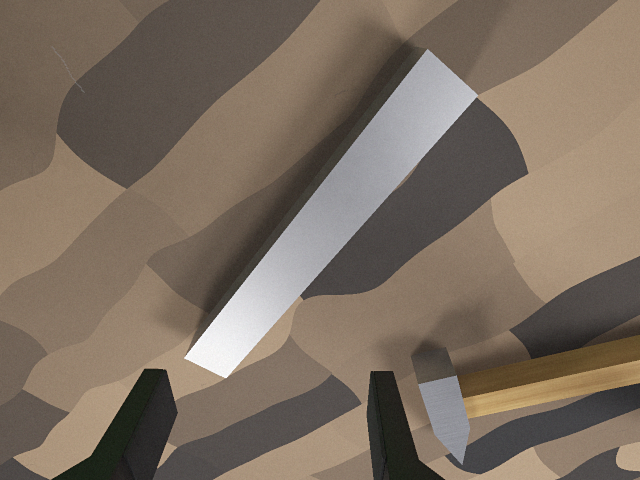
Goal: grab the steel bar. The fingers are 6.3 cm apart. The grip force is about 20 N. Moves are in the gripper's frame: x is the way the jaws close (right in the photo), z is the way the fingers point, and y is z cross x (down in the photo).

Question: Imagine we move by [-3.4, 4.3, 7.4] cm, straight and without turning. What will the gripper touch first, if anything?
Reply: Nothing

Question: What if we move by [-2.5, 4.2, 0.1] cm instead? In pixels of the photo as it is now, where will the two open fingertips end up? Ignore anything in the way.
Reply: [128, 466] and [295, 468]

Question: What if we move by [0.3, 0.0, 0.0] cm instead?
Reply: [180, 391] and [376, 393]
